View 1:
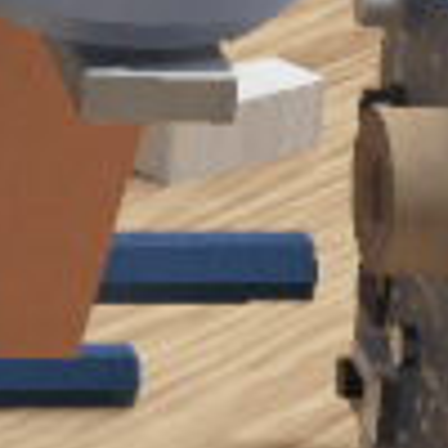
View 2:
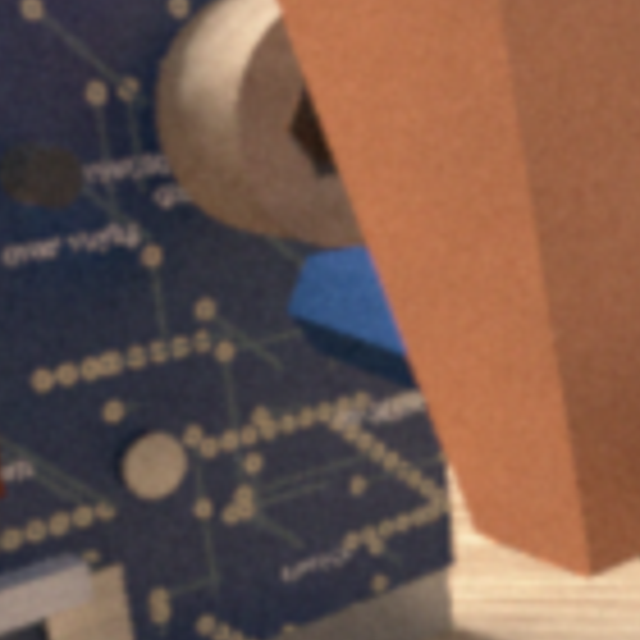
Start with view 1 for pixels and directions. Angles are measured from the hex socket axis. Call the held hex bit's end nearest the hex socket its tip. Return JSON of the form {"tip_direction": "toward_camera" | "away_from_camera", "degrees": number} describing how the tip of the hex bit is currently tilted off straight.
{"tip_direction": "toward_camera", "degrees": 2}
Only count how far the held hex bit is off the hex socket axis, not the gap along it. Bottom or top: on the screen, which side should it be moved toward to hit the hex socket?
top
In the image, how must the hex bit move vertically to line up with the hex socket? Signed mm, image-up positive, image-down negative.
+9.5 mm
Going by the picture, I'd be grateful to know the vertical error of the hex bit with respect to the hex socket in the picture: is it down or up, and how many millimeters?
Down, 9.5 mm
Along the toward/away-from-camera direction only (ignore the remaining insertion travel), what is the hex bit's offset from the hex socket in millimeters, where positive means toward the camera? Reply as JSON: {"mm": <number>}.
{"mm": -10.9}
